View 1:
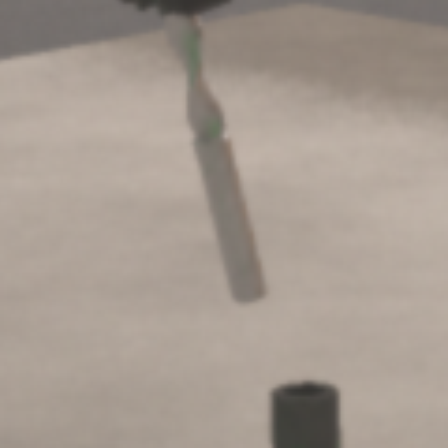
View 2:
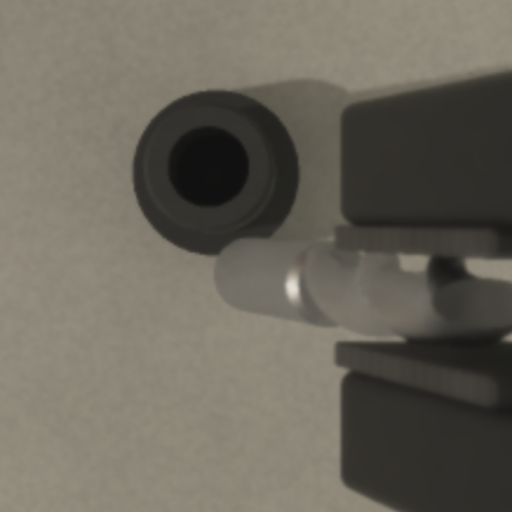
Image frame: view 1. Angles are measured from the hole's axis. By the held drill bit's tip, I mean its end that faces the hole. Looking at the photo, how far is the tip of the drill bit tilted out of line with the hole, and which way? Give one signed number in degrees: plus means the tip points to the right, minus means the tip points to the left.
10.9°

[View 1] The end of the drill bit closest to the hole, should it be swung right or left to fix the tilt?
It should be swung left.

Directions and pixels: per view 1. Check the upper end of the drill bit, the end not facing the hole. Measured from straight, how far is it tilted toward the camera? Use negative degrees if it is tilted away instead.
6.2°

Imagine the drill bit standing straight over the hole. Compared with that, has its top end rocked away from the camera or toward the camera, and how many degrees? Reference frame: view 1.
Toward the camera, 6.2 degrees.

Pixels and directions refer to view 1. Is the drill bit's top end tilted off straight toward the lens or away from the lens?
Toward the lens, 6.2 degrees.

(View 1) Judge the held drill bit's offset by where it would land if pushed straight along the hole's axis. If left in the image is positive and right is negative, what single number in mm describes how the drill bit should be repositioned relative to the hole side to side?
-7.5 mm

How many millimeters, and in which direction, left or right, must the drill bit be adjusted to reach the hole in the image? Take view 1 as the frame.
7.5 mm, right

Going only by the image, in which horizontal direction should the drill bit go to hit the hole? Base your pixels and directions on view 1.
Rightward

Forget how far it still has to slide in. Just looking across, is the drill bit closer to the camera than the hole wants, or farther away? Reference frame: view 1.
farther away

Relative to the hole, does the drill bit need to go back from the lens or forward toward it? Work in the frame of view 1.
Forward toward the lens, 5.2 mm.
